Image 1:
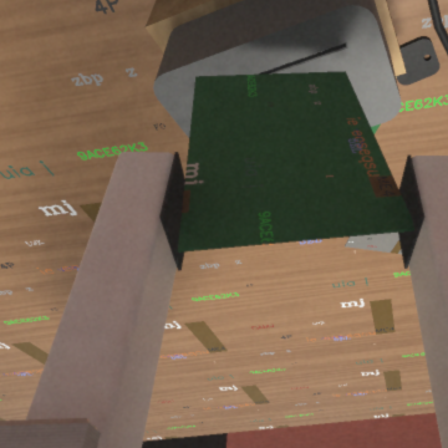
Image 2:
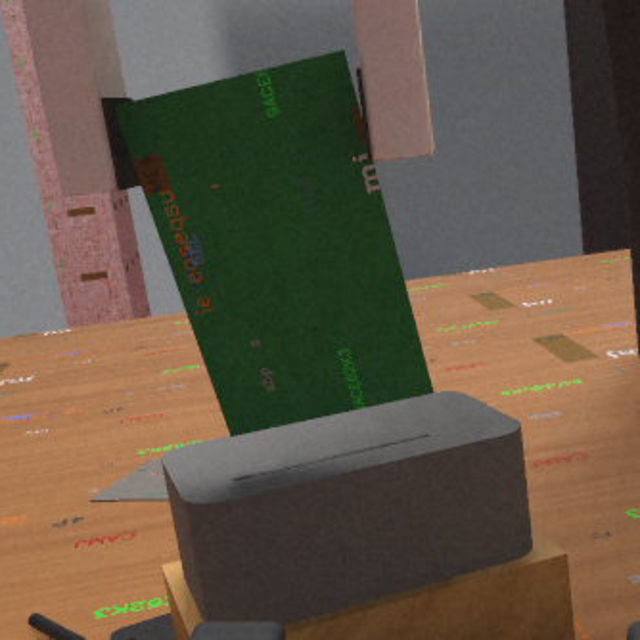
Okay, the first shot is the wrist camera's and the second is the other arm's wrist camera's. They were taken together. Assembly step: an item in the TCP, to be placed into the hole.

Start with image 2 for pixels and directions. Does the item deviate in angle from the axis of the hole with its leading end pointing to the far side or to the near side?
far side

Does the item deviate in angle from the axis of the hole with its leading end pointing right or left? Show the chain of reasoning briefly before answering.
Leading end at x=331, y=414
50 mm back along its center line: x=274, y=230
If it were straight, that would be at x=303, y=219
The difference has a component of 29.3 px left
At about 4.18 px/mm, that's 29.3 / 4.18 = 7.0 mm
Its rear end leans asin(7.0 / 50) = 8° that way, so its leading end points right
Answer: right

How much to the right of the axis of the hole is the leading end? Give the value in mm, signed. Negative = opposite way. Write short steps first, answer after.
Leading end at x=331, y=414, hole at x=332, y=456
Gap along the axis ≈ 13.4 mm
Pushed straight in, it lands at x=338, y=463
Its miss has a component of 5.0 px right
Scale that way ≈ 3.82 px/mm
Offset = 5.0 / 3.82 = 1.3 mm
Answer: 1.3

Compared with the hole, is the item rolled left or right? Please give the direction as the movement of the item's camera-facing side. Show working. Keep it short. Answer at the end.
Across its leading end, its midline runs from x=236, y=435 to x=428, y=393
Matched to the hole, that would run from x=237, y=451 to x=421, y=379
So it's rolled about 23° left
Answer: left

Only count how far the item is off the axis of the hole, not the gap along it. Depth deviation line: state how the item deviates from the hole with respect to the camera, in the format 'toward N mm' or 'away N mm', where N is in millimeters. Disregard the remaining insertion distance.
toward 6.6 mm

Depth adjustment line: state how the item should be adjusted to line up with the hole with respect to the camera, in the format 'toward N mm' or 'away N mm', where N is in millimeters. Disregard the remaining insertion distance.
away 6.6 mm
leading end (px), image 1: x=272, y=74
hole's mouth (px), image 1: x=280, y=68
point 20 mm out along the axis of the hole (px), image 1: x=279, y=100
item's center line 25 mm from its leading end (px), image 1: x=278, y=108
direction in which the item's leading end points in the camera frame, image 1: [-0.17, -0.64, 0.75]
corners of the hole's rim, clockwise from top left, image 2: x=233, y=478, x=424, y=435, x=426, y=436, x=235, y=480
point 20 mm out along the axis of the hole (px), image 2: x=322, y=384
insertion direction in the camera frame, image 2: [0.11, 0.96, 0.26]
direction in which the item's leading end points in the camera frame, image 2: [0.22, 0.88, 0.41]
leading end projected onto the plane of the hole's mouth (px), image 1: x=273, y=54

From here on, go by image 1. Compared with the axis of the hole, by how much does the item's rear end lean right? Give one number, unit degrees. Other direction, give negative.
6

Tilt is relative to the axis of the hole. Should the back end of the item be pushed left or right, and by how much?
Left, 6°
